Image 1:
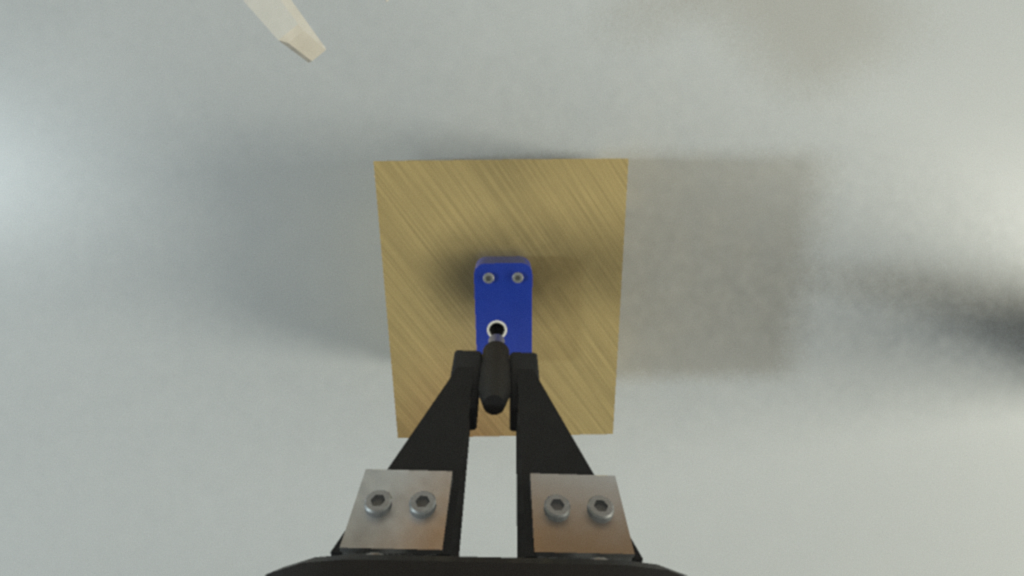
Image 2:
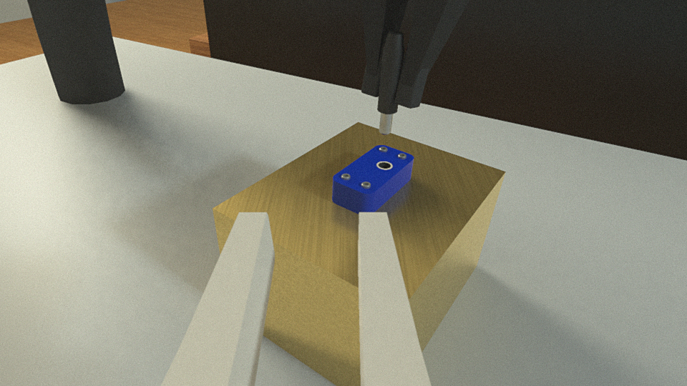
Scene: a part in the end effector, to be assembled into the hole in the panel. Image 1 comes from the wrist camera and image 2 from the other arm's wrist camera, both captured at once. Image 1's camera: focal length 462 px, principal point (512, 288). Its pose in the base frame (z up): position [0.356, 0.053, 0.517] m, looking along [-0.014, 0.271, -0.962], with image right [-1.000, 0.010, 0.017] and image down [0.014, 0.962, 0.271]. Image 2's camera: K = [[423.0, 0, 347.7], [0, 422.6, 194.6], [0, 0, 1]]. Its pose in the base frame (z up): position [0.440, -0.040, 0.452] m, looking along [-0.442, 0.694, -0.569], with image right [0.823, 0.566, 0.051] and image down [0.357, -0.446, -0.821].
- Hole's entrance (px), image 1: (496, 329)
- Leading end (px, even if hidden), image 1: (496, 340)
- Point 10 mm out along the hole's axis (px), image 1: (496, 339)
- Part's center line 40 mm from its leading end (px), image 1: (494, 398)
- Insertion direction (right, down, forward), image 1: [-0.02, -0.27, 0.96]
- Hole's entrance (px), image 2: (384, 165)
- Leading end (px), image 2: (384, 132)
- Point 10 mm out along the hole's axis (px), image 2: (386, 147)
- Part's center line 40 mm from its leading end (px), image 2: (394, 41)
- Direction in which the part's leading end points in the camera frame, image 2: [-0.05, 0.82, 0.57]
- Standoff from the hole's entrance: 18.5 mm
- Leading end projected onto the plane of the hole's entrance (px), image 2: (380, 168)
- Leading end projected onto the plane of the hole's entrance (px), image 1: (497, 322)

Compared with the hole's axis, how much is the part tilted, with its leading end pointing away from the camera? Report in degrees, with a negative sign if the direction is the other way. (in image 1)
0

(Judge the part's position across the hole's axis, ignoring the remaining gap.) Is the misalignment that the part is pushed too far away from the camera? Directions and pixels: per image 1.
No

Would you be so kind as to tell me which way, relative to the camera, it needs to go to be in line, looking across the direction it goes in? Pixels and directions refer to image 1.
Away from the camera

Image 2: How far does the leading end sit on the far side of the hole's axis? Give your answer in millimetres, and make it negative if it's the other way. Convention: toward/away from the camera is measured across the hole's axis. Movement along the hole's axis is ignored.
-2.8
